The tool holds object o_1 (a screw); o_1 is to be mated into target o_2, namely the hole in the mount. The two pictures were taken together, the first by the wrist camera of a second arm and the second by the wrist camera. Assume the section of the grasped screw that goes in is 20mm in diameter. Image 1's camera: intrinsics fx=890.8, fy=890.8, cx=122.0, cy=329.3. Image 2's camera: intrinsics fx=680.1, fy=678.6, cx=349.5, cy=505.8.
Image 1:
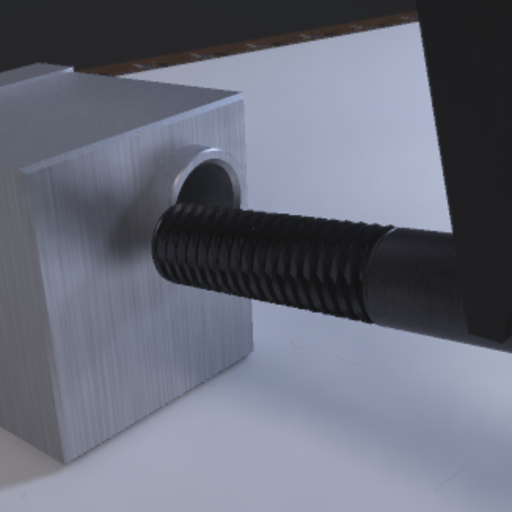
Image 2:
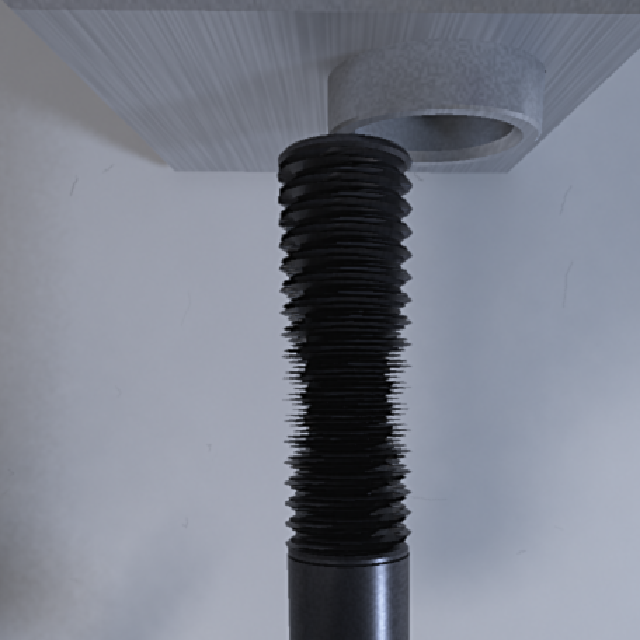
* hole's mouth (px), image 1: [208, 207]
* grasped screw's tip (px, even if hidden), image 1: [178, 242]
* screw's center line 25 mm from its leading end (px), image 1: [259, 255]
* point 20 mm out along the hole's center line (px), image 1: [273, 223]
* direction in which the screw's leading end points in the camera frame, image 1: [-0.67, -0.19, 0.72]
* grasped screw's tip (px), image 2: [344, 157]
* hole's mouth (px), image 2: [433, 141]
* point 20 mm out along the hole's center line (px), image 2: [428, 293]
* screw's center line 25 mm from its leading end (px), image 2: [346, 334]
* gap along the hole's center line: 1 mm
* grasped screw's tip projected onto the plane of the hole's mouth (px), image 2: [344, 150]
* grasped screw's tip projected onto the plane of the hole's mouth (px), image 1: [175, 241]

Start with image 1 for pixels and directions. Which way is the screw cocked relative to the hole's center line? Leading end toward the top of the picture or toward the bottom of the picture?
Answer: down

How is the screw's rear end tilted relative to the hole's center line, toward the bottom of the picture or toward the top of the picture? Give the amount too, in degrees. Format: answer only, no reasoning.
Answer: 5° up

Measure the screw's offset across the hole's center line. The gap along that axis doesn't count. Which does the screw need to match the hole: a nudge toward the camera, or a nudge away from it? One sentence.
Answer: It needs a nudge away from the camera.

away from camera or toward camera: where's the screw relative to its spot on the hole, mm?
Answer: toward camera, 9 mm

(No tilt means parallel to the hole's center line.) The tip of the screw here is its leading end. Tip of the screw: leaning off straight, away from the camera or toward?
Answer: Away

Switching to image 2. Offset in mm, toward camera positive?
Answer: -4 mm

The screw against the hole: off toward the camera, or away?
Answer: away
